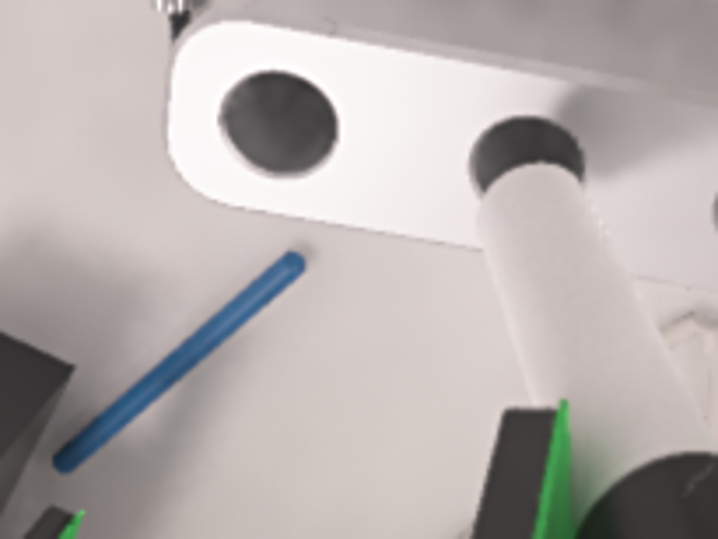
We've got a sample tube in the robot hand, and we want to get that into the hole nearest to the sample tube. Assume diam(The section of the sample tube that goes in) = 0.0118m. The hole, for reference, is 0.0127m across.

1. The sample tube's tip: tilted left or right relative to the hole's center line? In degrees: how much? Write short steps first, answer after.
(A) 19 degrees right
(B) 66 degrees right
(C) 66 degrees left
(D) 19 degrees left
Tip at (530, 210)
30 mm back along its center line: (604, 383)
If it were straight, that would be at (477, 397)
The difference has a component of 118.4 px right
At about 12.14 px/mm, that's 118.4 / 12.14 = 9.8 mm
Its tail end leans asin(9.8 / 30) = 19° that way, so its tip points left
Answer: D

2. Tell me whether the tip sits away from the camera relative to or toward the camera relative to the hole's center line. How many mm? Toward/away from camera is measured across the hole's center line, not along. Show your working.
Tip at (530, 210), hole at (528, 170)
Gap along the axis ≈ 9.2 mm
Pushed straight in, it lands at (542, 169)
Its miss has a component of 4.7 px toward the camera
Scale that way ≈ 7.88 px/mm
Offset = 4.7 / 7.88 = 0.6 mm
Answer: toward, 0.6 mm
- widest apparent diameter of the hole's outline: 111 px
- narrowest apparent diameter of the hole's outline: 99 px
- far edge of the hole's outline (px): (514, 217)
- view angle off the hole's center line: 29 degrees
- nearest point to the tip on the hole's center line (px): (515, 211)
